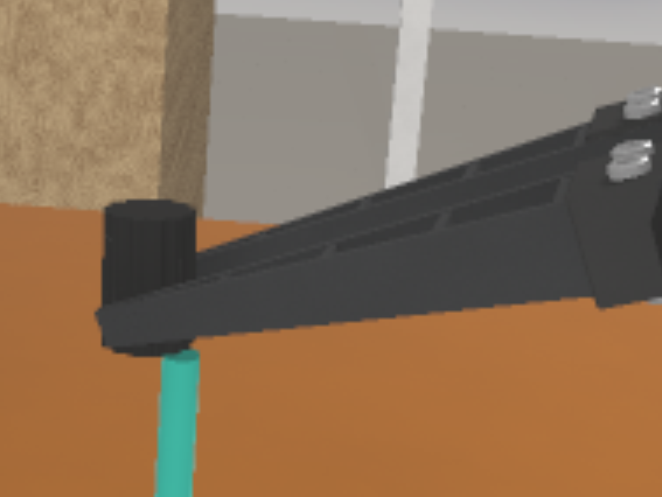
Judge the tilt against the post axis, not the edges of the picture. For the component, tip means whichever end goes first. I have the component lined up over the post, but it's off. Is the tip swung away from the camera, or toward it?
Toward the camera.
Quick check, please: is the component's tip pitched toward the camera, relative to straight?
Yes
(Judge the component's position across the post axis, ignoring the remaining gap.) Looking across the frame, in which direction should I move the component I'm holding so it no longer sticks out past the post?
To the right.
